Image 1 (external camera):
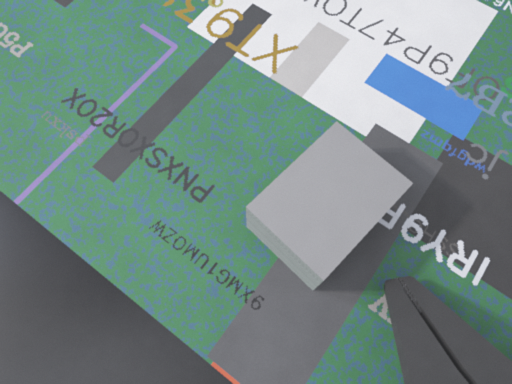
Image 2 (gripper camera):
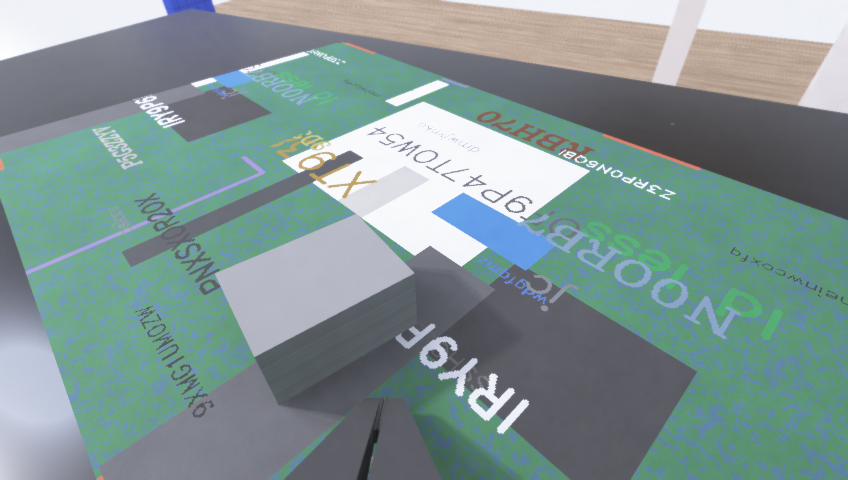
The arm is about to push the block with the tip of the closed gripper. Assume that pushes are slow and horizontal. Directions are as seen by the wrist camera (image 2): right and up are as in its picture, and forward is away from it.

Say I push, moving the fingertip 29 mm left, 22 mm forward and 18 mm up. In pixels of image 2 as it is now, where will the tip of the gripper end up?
(314, 334)

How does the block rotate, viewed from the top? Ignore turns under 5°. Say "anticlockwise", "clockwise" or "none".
clockwise

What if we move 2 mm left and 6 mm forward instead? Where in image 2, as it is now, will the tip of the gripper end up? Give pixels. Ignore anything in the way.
(380, 396)

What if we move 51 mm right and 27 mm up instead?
(536, 322)

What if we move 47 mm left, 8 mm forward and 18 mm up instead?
(254, 343)
